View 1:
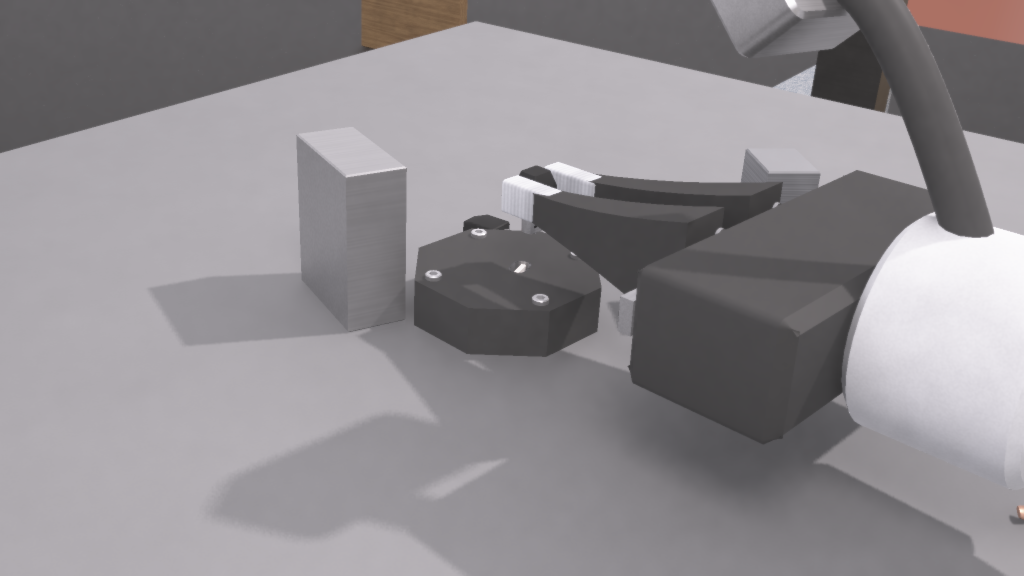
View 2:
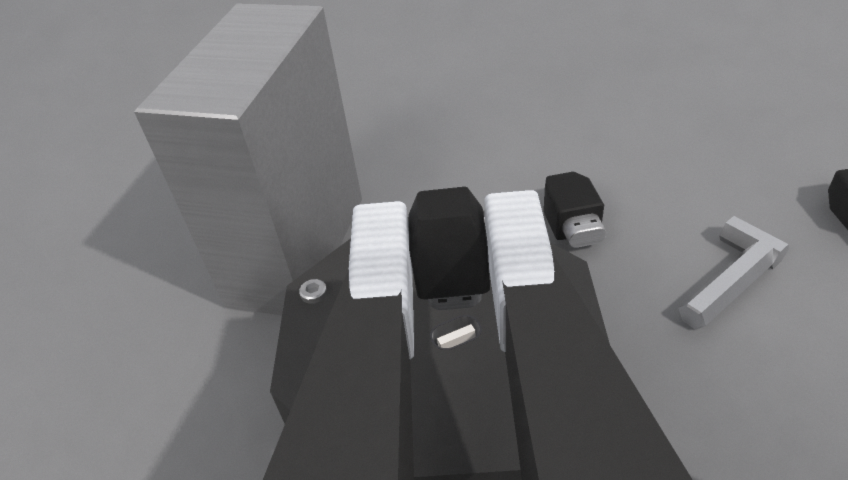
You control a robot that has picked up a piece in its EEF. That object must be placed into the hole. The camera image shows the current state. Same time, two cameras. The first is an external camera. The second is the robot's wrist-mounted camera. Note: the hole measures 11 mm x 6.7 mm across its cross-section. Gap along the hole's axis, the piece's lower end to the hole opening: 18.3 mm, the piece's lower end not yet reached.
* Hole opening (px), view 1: x=520, y=266
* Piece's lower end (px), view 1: x=533, y=229
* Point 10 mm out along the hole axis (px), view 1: x=521, y=244
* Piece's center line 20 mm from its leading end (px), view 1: x=535, y=182
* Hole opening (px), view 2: x=455, y=332
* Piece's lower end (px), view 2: x=454, y=297
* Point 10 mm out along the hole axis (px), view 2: x=453, y=303
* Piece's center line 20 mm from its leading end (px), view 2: x=446, y=223
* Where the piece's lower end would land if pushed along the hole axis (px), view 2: x=459, y=352
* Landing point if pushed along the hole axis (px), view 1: x=530, y=271

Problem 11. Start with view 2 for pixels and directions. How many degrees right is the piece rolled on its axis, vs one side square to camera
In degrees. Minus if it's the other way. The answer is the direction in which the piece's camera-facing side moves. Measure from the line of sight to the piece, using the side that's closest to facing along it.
-1

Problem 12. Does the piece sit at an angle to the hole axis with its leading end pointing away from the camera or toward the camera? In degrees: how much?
Toward, 1°

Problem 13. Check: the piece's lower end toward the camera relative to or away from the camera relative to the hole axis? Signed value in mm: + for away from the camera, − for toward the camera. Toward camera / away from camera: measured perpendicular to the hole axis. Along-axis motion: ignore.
-5.5

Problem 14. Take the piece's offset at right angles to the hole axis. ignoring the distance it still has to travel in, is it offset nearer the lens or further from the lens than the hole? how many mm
nearer the lens, 5.5 mm

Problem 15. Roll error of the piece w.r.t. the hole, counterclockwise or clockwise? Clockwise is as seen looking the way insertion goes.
Clockwise

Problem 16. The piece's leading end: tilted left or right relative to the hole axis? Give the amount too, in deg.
Right, 1°

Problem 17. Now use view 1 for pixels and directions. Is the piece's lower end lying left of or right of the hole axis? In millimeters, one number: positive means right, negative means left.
4.4

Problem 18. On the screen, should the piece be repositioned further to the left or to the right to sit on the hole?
It should be repositioned further to the left.
